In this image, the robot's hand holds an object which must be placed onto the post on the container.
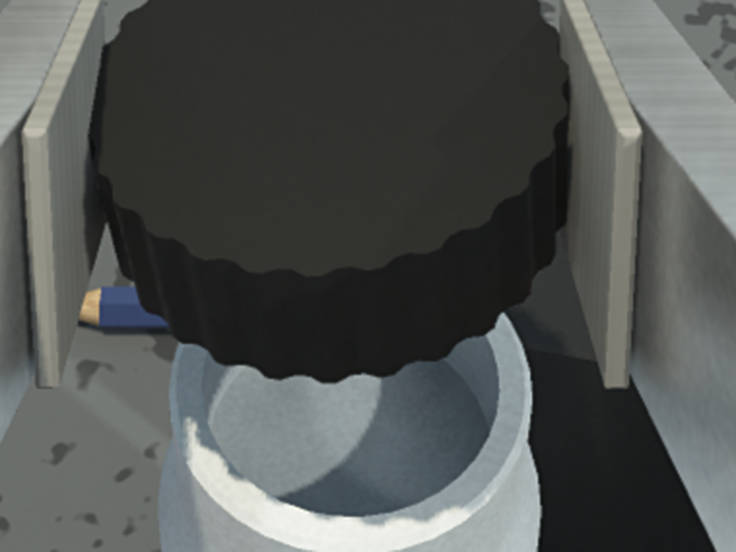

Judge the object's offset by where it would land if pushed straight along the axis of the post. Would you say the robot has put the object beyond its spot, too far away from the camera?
Yes
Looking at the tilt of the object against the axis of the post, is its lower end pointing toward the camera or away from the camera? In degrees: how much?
0.6° toward
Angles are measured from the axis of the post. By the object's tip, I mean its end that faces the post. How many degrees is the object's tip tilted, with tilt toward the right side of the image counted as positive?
5.1°
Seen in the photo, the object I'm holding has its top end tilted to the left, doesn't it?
Yes
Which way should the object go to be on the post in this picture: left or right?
right
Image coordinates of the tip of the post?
[350, 377]
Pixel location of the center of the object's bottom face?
[338, 185]
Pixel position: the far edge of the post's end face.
[351, 238]
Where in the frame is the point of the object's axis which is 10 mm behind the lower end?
[328, 112]
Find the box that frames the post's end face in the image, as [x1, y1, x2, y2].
[177, 239, 524, 542]
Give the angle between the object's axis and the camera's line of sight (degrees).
41.8
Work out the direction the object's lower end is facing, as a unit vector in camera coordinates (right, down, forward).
[0.09, 0.80, 0.59]
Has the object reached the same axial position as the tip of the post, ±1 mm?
no
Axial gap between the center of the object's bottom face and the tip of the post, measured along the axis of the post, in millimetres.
28.3 mm
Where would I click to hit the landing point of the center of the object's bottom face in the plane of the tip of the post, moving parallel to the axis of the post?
[337, 361]
